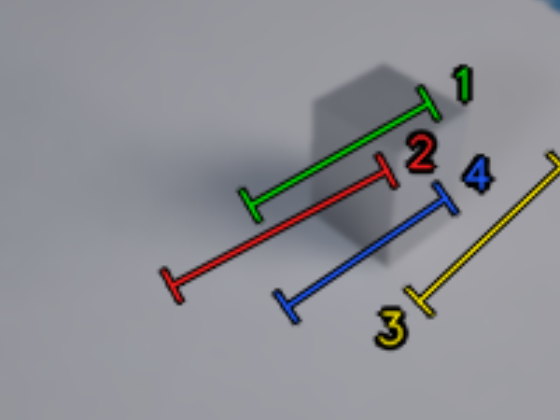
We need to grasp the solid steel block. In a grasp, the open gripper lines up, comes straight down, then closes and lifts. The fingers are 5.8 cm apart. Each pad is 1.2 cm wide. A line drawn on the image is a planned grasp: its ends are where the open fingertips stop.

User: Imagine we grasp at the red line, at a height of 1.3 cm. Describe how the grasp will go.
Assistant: A finger hits the solid steel block on the way in.
